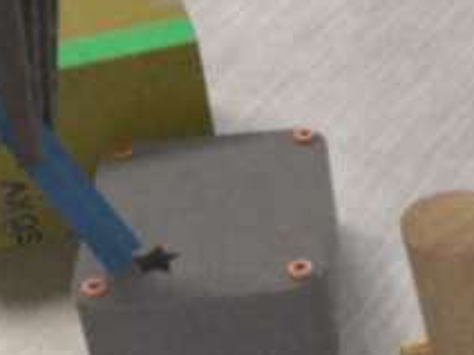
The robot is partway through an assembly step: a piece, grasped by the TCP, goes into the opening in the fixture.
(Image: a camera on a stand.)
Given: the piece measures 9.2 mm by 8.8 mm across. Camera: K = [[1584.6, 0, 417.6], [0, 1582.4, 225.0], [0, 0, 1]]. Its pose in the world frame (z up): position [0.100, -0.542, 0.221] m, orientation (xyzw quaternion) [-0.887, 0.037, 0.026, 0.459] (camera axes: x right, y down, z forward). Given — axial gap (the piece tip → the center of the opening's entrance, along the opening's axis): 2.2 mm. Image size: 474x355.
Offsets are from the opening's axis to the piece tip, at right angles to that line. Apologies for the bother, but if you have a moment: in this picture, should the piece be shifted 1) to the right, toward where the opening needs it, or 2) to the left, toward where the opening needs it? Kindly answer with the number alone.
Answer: 1
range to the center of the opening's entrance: 34.9 cm
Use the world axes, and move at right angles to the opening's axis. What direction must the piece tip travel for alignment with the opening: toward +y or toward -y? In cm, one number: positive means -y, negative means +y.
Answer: -0.11
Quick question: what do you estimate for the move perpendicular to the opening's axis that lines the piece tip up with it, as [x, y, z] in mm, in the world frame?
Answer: [6.3, 1.1, 0.0]
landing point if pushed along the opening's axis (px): (126, 266)
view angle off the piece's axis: 72°
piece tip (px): (124, 258)
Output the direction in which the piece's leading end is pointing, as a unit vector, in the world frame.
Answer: [0.45, -0.12, -0.88]
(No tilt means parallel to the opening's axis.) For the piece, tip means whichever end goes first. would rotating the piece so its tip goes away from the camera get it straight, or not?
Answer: yes
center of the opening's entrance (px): (155, 260)
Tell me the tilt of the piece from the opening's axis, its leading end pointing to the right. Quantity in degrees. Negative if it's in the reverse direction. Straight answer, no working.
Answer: 24
